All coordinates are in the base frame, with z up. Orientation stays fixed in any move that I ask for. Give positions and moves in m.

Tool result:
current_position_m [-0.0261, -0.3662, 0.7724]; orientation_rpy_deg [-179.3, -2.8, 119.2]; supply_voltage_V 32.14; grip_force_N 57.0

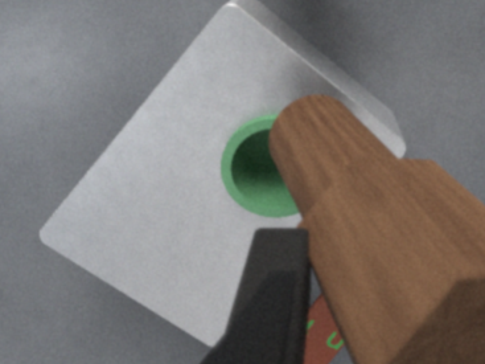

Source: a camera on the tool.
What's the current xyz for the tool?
[-0.0261, -0.3662, 0.7724]
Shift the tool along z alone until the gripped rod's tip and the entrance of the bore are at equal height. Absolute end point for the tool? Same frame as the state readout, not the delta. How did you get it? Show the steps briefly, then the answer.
Now at [-0.0261, -0.3662, 0.7724]
Move by [0.0000, 0.0000, -0.0101]
x: -0.0261 + 0.0000 = -0.0261
y: -0.3662 + 0.0000 = -0.3662
z: 0.7724 - 0.0101 = 0.7623
=> [-0.0261, -0.3662, 0.7623]
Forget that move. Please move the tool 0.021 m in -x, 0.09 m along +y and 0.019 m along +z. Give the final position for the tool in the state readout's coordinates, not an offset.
[-0.0471, -0.2762, 0.7914]
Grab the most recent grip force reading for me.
57.0 N
